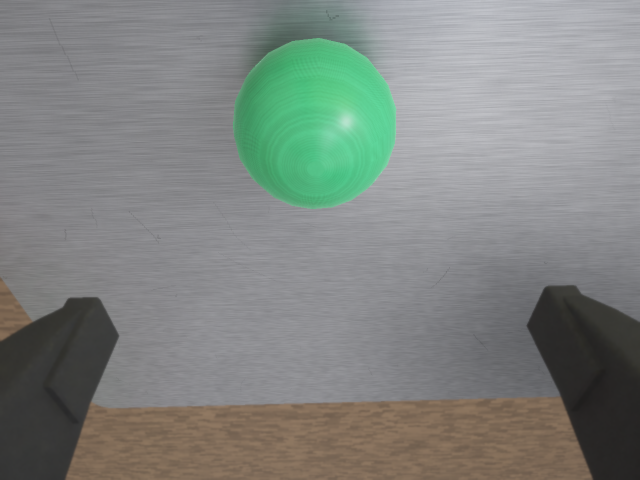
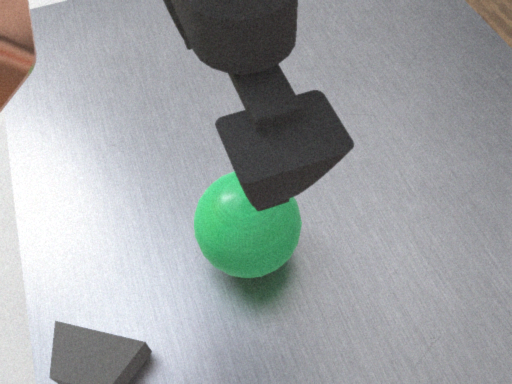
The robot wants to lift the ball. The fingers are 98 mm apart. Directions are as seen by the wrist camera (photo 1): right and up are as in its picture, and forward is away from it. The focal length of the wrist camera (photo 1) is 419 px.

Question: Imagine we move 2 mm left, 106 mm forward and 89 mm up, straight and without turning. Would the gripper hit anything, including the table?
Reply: Yes.

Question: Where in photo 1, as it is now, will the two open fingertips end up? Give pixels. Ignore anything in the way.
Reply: (215, 94) and (417, 88)

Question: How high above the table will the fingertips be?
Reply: 0 mm

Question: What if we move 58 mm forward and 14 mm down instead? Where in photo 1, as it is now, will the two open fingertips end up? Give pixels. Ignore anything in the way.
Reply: (189, 326) and (454, 319)

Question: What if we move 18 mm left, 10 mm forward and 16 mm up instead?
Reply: (61, 247) and (443, 237)
